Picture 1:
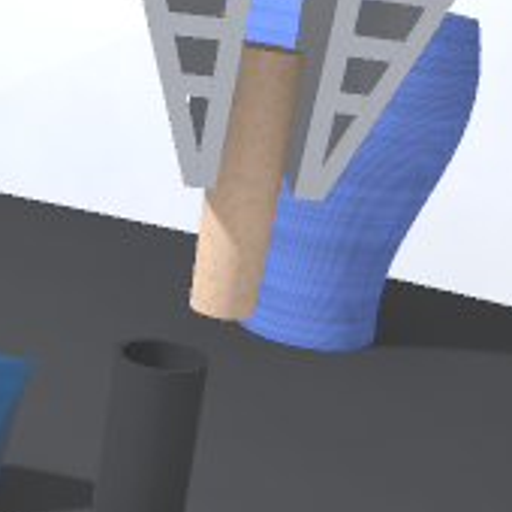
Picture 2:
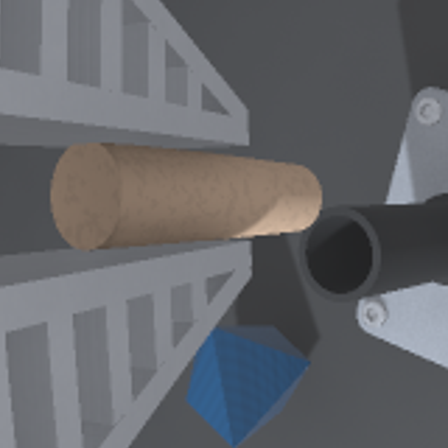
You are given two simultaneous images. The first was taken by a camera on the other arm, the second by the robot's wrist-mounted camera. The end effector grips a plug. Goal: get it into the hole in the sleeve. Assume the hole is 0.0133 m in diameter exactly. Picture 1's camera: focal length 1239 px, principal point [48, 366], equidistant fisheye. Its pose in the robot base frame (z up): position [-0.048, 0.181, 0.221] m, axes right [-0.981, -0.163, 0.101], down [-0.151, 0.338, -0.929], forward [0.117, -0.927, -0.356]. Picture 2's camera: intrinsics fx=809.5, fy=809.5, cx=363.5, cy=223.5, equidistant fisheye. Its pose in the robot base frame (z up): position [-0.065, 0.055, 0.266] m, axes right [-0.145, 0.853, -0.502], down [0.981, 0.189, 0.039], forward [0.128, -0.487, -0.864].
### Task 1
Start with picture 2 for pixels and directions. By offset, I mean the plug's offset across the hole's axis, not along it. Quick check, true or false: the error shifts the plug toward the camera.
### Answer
False
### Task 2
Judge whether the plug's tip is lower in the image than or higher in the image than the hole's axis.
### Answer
higher
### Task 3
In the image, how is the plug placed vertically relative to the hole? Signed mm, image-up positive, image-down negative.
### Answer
+9.9 mm
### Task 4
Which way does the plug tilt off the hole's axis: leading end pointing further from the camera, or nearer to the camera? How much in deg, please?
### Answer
further, 1°
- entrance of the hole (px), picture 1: [160, 354]
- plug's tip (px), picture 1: [221, 308]
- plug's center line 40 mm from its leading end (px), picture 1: [261, 73]
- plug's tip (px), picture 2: [293, 198]
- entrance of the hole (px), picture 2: [338, 254]
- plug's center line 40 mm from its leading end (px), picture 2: [110, 195]
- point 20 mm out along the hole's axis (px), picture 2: [266, 264]
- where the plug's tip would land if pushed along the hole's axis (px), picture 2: [320, 197]
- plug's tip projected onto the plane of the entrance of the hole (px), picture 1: [214, 352]
